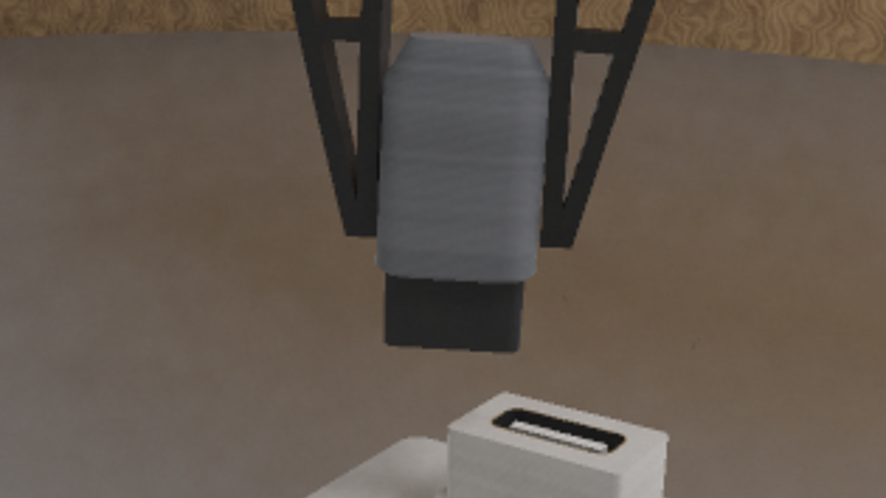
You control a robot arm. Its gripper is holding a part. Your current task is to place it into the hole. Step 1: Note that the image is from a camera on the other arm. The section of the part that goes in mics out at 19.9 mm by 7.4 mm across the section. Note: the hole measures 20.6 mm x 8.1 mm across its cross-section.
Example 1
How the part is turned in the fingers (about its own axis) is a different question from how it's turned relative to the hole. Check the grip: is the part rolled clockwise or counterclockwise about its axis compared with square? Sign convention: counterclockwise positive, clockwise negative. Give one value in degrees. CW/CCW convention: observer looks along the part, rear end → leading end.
3
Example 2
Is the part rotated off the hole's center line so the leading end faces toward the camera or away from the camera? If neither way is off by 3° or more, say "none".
none
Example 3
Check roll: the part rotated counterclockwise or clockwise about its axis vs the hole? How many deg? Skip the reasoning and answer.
counterclockwise, 30°
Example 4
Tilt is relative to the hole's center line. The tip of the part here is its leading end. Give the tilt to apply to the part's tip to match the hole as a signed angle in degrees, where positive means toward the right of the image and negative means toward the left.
+2°
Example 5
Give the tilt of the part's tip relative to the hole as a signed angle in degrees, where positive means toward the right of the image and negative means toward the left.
-2°
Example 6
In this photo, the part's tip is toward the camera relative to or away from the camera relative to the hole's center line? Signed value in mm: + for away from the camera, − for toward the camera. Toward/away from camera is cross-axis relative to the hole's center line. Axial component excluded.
-2
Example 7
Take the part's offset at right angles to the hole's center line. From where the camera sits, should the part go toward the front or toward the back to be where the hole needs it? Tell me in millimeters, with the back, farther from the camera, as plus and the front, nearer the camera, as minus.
+2 mm
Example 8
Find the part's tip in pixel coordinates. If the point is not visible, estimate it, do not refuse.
(451, 341)
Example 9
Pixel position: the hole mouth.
(558, 430)
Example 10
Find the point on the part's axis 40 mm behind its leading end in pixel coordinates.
(469, 68)
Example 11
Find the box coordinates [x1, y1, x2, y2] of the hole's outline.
[492, 409, 624, 453]
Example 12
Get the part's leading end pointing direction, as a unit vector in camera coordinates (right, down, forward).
[-0.11, 0.89, 0.44]
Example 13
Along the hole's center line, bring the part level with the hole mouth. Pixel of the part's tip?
(450, 432)
